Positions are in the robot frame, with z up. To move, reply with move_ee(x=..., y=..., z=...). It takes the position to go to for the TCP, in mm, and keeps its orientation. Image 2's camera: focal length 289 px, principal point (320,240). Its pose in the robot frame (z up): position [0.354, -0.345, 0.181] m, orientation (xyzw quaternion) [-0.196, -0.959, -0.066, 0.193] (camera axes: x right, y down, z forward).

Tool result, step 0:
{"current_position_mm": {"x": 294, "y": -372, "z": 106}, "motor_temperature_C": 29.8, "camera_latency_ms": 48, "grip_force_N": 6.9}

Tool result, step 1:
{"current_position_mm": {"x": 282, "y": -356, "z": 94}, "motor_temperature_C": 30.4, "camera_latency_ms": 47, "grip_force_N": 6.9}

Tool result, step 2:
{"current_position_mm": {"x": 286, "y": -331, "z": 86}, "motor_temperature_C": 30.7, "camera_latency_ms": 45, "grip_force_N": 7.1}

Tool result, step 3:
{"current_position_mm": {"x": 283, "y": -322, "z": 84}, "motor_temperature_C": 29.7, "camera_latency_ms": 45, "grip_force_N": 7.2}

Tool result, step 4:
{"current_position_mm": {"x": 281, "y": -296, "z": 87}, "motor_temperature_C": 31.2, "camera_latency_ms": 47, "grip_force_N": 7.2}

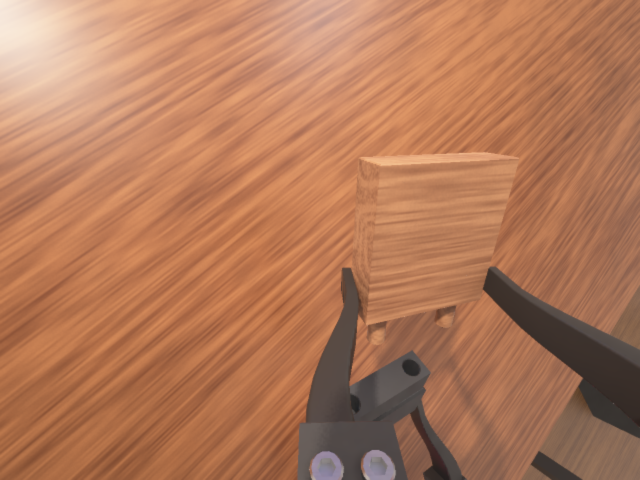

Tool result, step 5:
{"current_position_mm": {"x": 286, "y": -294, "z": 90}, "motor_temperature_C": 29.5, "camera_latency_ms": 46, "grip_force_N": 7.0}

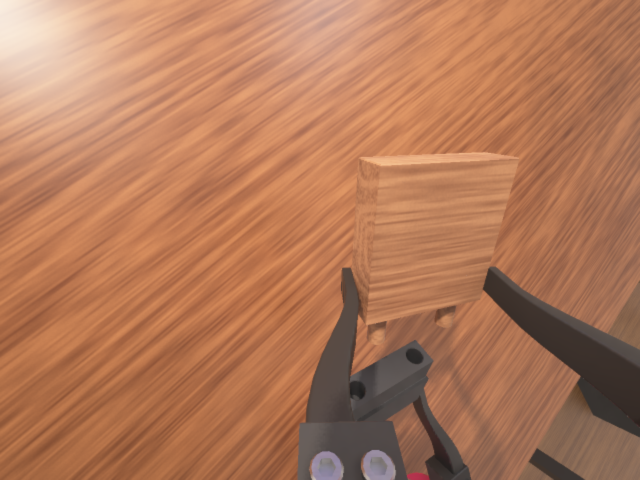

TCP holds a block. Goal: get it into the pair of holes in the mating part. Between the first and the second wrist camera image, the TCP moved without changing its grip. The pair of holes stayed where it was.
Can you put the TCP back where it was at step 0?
move_ee(x=294, y=-372, z=106)
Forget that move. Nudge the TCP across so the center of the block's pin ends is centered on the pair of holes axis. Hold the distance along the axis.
move_ee(x=297, y=-294, z=92)
